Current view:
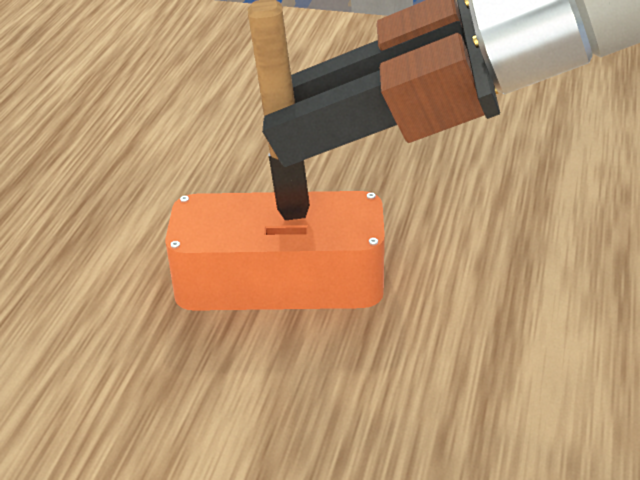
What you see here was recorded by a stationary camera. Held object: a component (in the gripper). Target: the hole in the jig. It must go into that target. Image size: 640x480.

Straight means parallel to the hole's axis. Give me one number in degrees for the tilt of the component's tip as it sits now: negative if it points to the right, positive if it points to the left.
-4°
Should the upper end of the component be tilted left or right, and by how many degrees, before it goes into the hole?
Right, 4 degrees
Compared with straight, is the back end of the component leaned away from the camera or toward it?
Toward the camera
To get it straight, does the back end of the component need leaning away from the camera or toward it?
Away from the camera
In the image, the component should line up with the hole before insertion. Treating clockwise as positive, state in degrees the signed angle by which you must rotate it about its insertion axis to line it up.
+5°
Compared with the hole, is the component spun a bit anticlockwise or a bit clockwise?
anticlockwise
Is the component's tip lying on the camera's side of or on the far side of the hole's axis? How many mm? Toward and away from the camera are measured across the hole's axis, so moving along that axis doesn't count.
Far side, 7.8 mm
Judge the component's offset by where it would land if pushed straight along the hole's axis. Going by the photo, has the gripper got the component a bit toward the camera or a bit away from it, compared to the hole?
A bit away from the camera, 7.8 mm.
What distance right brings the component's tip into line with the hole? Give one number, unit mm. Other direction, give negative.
-4.7
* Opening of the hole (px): (286, 230)
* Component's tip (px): (295, 218)
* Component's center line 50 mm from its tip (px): (282, 133)
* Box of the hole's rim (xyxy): [265, 226, 306, 233]
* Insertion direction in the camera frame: [0.03, 0.78, 0.62]
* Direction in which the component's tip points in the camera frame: [0.10, 0.76, 0.65]
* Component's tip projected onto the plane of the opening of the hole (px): (295, 219)
